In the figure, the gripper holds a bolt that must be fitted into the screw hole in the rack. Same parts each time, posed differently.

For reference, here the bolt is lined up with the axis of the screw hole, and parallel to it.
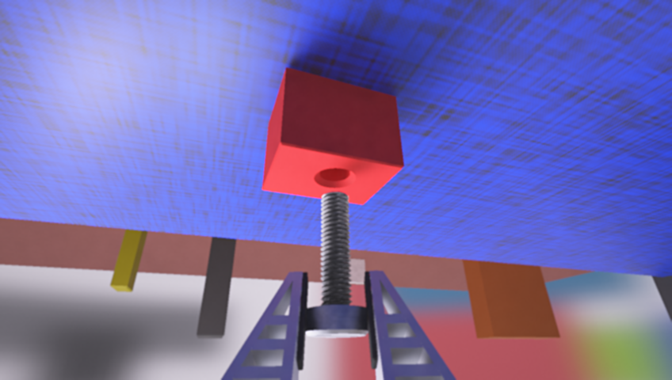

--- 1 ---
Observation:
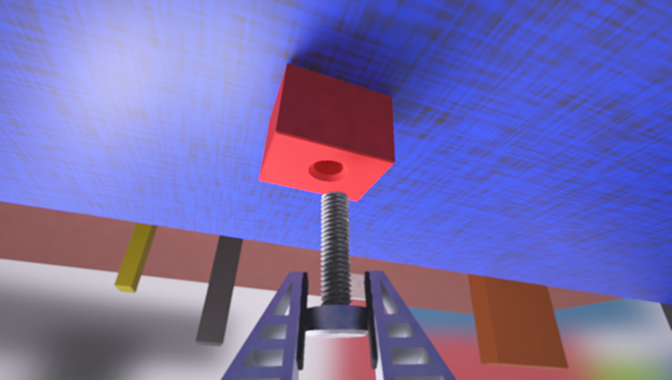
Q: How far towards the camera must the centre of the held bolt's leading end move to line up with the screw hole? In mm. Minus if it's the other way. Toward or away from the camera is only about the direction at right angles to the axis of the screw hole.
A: -2

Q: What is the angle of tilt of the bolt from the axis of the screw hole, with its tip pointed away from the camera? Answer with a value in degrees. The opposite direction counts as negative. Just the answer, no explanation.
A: -2

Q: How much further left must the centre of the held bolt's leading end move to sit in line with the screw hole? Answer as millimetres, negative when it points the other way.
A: 3

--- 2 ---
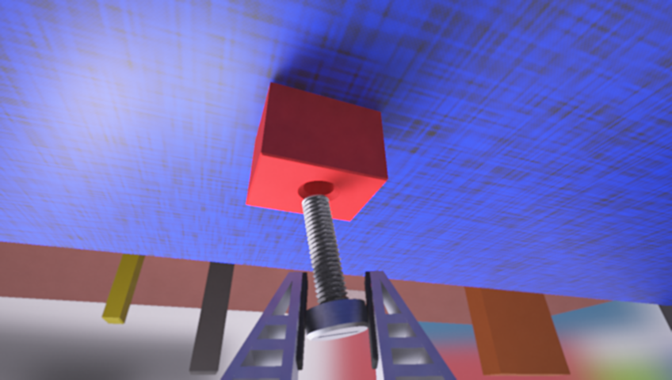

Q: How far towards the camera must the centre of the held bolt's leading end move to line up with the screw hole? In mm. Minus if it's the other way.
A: 2

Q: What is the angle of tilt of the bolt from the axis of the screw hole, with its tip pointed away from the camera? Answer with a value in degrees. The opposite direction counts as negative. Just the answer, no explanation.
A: 0

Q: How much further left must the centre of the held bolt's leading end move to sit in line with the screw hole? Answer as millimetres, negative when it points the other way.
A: -1

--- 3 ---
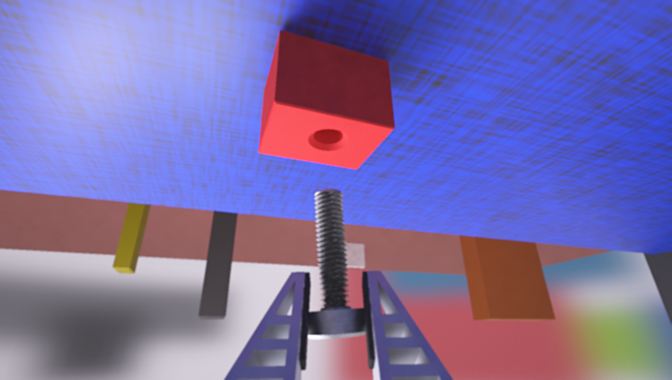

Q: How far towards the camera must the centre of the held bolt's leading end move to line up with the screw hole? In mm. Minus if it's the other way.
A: -2

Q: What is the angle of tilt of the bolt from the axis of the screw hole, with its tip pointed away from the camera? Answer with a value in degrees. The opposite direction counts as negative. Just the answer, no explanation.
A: -5

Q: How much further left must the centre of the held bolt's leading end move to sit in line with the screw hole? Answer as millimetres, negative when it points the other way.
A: 0
